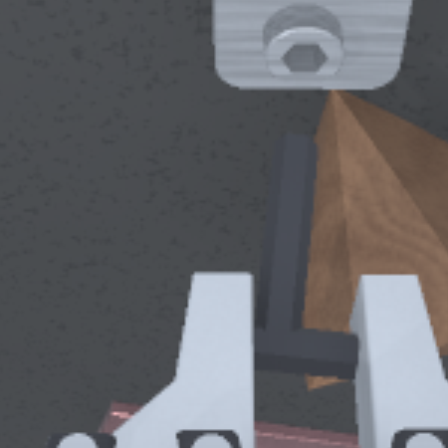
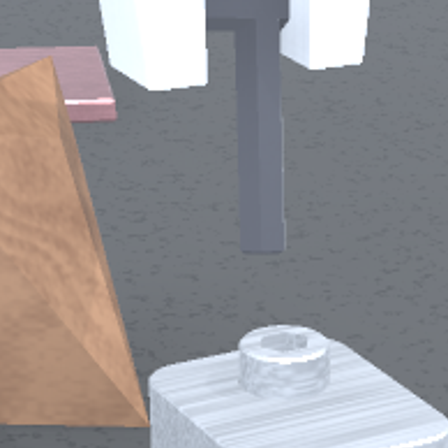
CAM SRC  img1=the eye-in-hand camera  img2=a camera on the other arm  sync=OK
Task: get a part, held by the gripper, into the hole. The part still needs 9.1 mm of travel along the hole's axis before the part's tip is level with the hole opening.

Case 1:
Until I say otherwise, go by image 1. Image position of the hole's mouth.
(304, 58)

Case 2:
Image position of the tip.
(296, 141)

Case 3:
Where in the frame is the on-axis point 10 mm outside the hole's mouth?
(309, 108)

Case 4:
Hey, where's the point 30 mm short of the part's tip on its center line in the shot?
(276, 344)

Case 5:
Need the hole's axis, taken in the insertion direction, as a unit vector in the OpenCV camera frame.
[0.00, -0.88, 0.47]

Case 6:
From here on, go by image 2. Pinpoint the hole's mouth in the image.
(284, 341)

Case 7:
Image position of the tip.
(263, 252)

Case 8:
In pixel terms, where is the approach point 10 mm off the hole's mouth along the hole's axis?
(283, 267)

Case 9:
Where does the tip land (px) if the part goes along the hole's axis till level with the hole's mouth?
(264, 318)

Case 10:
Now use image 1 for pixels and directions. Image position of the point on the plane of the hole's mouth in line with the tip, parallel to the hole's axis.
(293, 97)

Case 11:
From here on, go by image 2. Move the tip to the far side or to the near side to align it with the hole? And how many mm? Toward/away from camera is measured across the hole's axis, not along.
Near side, 7.6 mm

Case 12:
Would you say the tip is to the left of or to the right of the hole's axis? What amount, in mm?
Left, 2.6 mm

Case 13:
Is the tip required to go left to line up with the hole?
No

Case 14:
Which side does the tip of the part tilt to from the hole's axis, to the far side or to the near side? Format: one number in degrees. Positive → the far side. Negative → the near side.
-16

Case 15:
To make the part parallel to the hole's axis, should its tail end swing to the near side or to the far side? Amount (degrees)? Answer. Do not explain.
Near side, 16°
